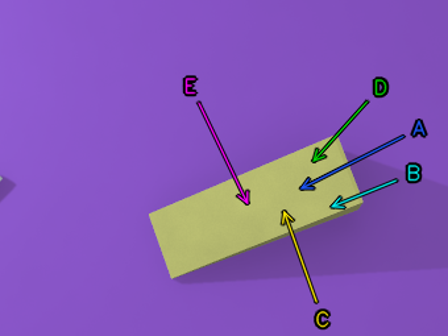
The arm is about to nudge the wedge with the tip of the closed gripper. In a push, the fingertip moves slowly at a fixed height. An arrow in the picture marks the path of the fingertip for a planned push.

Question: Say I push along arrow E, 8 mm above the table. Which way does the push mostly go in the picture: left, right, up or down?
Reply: down

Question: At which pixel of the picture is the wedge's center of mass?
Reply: [278, 200]

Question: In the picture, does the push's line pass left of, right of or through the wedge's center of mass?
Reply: Left of it

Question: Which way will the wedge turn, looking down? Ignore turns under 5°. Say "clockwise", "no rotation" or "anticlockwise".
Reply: anticlockwise
